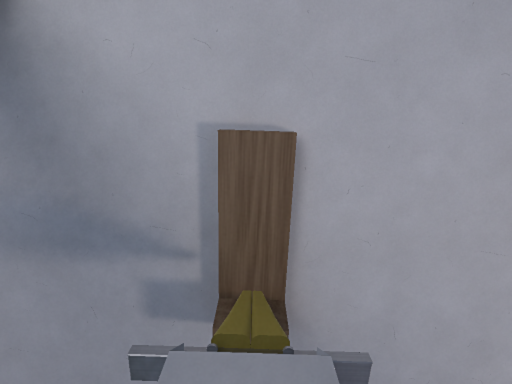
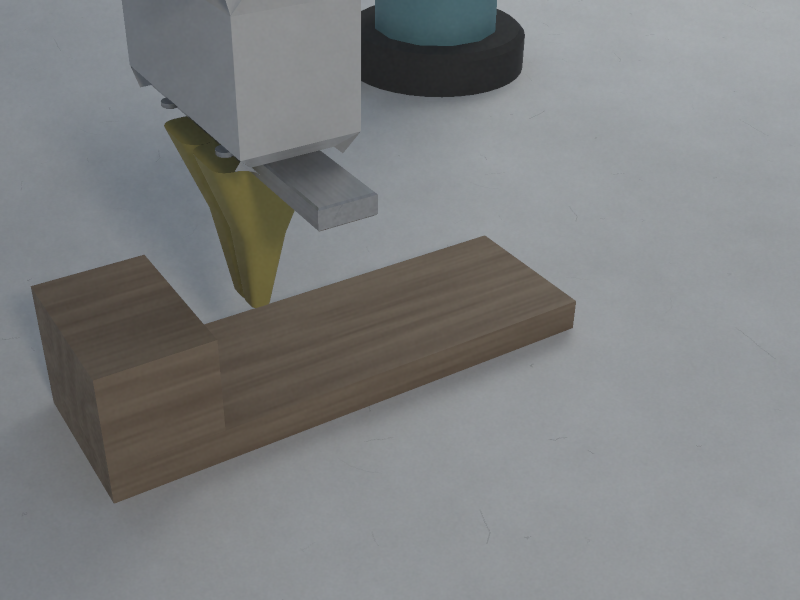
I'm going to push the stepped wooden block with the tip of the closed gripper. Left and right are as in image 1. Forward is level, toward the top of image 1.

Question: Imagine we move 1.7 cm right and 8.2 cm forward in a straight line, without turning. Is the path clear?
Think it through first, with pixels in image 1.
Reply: Path of the gripper's tip: [252, 293] to [281, 170]
Height above the table: 3.3 cm to 3.3 cm
Nothing is in the way.
Answer: Yes
